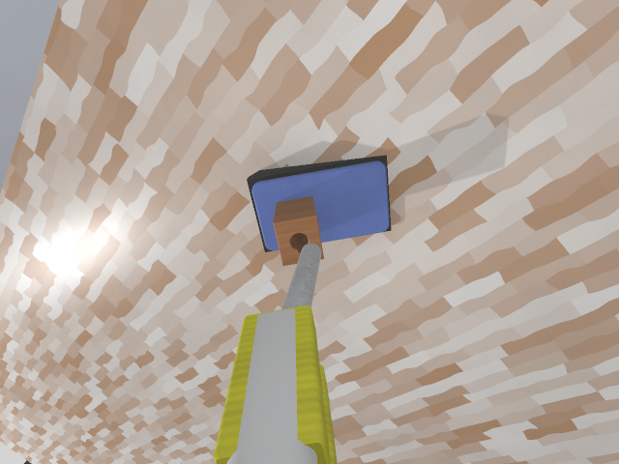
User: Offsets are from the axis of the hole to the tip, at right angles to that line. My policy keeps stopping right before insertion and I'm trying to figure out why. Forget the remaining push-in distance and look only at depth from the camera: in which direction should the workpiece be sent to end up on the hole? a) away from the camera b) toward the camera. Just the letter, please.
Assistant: a
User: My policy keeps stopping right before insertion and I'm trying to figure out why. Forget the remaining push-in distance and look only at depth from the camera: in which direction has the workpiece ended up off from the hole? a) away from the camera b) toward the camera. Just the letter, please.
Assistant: b
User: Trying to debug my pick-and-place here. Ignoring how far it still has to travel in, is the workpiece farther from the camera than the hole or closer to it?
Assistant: Closer
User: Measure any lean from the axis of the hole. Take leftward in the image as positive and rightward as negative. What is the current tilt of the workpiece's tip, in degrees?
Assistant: -9.8°
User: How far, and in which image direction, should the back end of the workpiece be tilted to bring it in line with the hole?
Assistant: 9.8° to the right
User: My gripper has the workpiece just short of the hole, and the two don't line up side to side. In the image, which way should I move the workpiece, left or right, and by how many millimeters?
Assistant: Left, 5.1 mm
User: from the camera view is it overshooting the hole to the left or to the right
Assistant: to the right
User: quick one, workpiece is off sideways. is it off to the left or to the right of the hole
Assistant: to the right
